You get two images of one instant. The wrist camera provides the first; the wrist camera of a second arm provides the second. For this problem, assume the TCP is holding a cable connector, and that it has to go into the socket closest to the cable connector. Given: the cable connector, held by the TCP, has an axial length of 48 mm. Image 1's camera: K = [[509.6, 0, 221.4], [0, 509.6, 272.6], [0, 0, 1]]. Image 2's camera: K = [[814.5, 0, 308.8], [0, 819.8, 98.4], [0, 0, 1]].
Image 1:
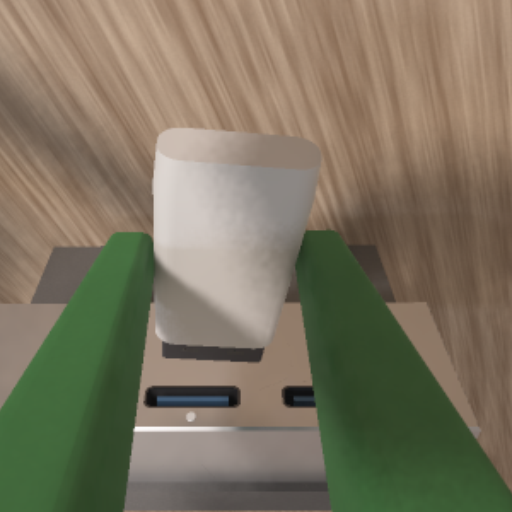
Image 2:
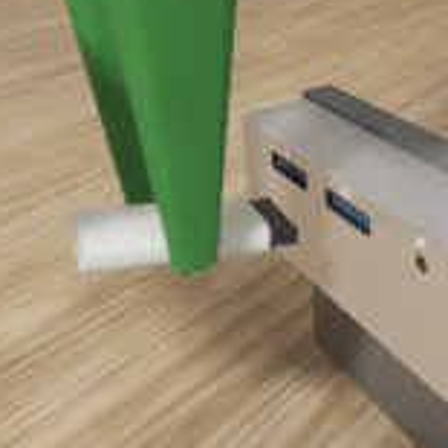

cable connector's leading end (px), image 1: x=211, y=351
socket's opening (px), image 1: x=192, y=396
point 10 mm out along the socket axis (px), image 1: x=190, y=368
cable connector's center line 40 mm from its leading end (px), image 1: x=233, y=198
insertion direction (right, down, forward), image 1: [0.01, 0.76, 0.65]
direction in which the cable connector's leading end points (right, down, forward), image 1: [-0.09, 0.66, 0.75]
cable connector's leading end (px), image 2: x=282, y=220
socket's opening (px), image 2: x=346, y=211
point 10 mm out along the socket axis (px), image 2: x=311, y=222
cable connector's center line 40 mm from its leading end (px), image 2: x=115, y=238
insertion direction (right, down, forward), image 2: [0.87, -0.19, 0.45]
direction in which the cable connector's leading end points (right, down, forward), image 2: [0.91, -0.04, 0.40]
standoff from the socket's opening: 15.3 mm
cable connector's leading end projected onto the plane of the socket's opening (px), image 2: x=336, y=203
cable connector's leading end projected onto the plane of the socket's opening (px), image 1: x=213, y=397
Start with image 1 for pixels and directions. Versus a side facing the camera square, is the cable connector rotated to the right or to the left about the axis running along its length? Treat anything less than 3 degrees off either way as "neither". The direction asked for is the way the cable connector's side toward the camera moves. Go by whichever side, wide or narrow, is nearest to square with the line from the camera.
right
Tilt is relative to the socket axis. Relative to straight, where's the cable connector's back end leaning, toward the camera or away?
It's leaning toward the camera.
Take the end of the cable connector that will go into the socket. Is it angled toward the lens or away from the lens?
Away from the lens
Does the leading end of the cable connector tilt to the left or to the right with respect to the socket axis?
left
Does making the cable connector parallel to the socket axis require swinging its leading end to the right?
yes
